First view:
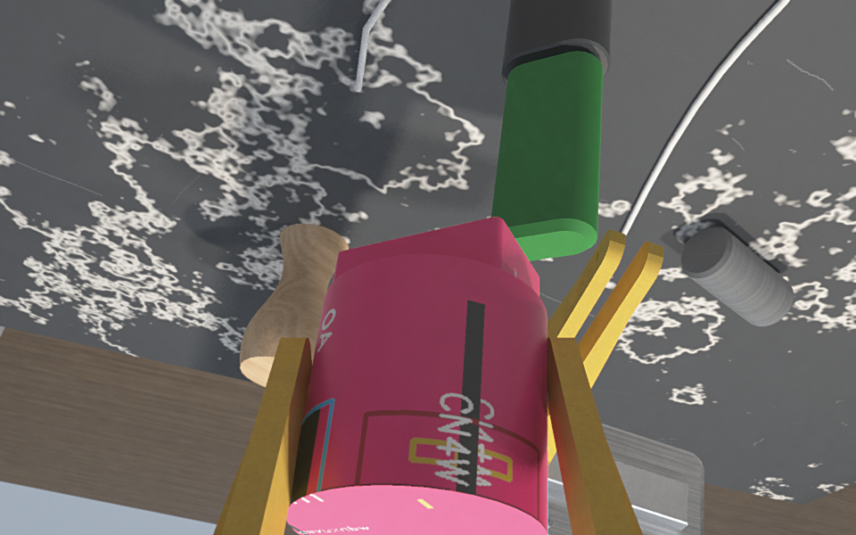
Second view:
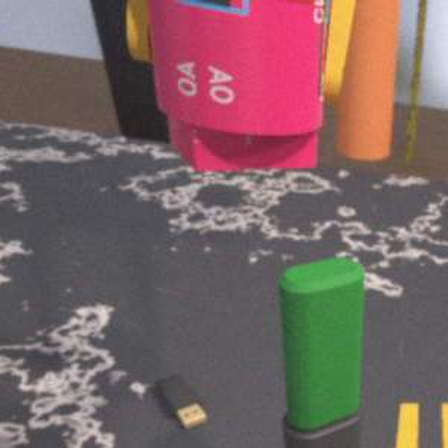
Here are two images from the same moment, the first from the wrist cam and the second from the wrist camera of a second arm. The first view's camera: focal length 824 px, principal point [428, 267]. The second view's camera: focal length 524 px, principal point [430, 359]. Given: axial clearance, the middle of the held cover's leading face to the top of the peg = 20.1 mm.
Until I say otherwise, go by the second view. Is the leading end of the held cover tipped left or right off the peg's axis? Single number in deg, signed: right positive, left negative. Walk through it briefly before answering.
Leading end at [245, 157]
30 mm back along its center line: [240, 15]
If it were straight, that would be at [231, 14]
The difference has a component of 8.9 px right
At about 4.95 px/mm, that's 8.9 / 4.95 = 1.8 mm
Its back end leans asin(1.8 / 30) = 3° that way, so its leading end points left
So: -3

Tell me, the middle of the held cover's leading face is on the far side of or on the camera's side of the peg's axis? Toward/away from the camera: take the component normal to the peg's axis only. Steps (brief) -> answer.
The second view: leading end at [245, 157], peg at [322, 269]
The first view: leading end at [439, 265], peg at [541, 247]
Let g be the gap along the axis, d the offset away from the second view's camera, and s the offset to the right in the second view
s ≈ -17.2 mm
In the second view it looks 27.2 mm out along the axis: 0.87 g + 0.49 d + 0.04 s = 27.2
In the first view it looks 4.3 mm out along the axis: 0.82 g - 0.57 d + 0.01 s = 4.3
Solving: g = 20.1 mm, d = 21.1 mm
So: Far side

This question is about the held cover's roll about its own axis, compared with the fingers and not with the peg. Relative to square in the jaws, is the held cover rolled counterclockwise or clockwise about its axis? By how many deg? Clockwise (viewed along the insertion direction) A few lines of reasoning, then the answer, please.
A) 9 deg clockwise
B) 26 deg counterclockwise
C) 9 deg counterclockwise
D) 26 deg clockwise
Across its leading end, its midline runs from [181, 158] to [300, 156]
Square in the fingers, that would run from [180, 149] to [306, 164]
So it's rolled about 26° counterclockwise
So: B

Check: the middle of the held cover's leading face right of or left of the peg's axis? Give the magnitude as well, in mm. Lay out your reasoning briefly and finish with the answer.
Leading end at [245, 157], peg at [322, 269]
Gap along the axis ≈ 20.1 mm
Pushed straight on, it lands at [252, 231]
Its miss has a component of 68.0 px left
Scale that way ≈ 3.95 px/mm
Offset = 68.0 / 3.95 = 17.2 mm
So: 17.2 mm left

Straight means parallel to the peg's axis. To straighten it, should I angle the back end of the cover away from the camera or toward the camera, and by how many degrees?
Toward the camera, 2 degrees

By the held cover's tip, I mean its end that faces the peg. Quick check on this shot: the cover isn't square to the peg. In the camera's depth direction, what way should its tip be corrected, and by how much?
Away from the camera, 2°

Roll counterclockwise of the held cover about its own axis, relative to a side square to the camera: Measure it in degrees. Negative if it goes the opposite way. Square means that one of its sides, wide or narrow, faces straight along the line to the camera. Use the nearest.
20
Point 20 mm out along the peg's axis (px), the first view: [534, 334]
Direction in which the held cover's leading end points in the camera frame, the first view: [0.08, -0.82, 0.56]
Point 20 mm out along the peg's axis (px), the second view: [322, 192]
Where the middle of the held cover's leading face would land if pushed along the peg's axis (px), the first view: [453, 173]

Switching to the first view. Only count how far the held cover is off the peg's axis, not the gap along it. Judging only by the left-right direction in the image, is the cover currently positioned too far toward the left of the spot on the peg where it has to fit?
Yes

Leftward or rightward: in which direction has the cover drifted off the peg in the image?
Leftward

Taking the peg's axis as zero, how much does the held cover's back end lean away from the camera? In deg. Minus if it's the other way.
-2

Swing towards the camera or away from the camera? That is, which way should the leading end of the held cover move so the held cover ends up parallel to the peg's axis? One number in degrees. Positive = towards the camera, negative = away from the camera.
2

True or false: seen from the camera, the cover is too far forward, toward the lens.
True

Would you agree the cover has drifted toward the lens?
Yes
